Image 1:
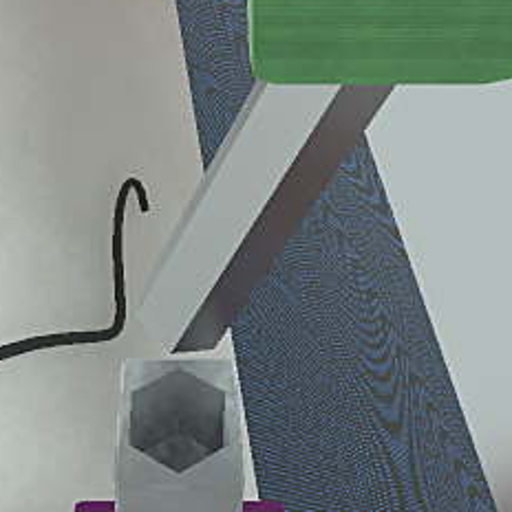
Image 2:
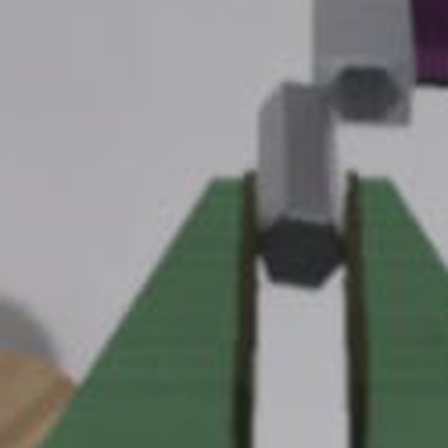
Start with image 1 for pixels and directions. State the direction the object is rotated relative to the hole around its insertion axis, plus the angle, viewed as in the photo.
clockwise, 11°

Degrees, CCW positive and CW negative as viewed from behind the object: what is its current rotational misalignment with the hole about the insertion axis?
-11°

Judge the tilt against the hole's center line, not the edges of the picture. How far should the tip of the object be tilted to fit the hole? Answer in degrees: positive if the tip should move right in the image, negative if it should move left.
+21°

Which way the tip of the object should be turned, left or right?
It should be turned to the right.

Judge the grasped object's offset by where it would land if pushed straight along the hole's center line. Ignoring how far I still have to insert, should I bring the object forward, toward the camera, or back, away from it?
I should bring it forward.

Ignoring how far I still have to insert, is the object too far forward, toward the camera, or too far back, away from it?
It's too far back.
